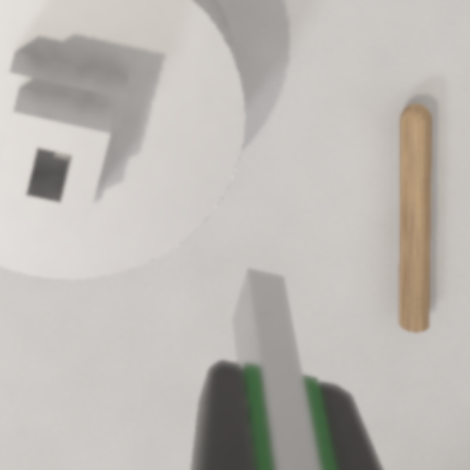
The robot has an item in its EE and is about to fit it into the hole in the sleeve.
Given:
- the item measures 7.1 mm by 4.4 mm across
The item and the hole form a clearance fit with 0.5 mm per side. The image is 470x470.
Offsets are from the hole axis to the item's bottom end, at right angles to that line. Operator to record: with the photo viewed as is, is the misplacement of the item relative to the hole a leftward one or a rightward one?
Rightward
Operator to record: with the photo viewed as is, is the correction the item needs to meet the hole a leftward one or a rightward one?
Leftward
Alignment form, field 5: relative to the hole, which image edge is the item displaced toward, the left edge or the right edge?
Right edge
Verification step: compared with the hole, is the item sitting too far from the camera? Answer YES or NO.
NO
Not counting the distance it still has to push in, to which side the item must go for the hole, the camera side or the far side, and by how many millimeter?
To the far side, 4.2 mm.
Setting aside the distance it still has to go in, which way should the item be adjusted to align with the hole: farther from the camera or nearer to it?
Farther
